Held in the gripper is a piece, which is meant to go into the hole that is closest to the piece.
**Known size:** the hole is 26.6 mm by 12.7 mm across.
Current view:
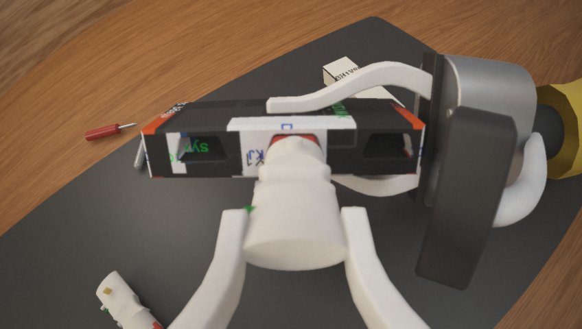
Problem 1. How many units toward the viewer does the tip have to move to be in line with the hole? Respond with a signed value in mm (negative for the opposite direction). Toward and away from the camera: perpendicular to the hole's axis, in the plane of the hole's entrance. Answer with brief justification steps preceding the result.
Tip at (294, 147), hole at (294, 147)
Gap along the axis ≈ 0.2 mm
Pushed straight in, it lands at (294, 147)
Its miss has a component of 0.1 px toward the viewer
Scale that way ≈ 1.99 px/mm
Offset = 0.1 / 1.99 = 0.1 mm
Answer: -0.1

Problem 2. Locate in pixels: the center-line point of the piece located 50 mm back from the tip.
(294, 205)

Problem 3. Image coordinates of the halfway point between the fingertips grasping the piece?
(294, 217)

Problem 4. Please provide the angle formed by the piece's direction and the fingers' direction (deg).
14 degrees

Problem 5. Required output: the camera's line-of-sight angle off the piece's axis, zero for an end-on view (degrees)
22 degrees

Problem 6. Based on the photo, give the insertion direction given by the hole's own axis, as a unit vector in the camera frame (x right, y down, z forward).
[0.01, -0.42, 0.91]
